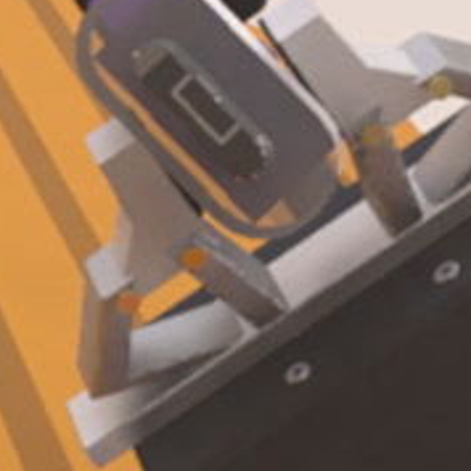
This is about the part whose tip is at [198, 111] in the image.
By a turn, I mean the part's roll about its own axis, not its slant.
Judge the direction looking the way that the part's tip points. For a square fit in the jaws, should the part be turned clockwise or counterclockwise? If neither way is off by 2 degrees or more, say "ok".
counterclockwise

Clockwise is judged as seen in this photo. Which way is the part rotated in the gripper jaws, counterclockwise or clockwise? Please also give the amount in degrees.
counterclockwise, 10 degrees

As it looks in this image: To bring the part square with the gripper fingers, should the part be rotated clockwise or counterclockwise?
clockwise
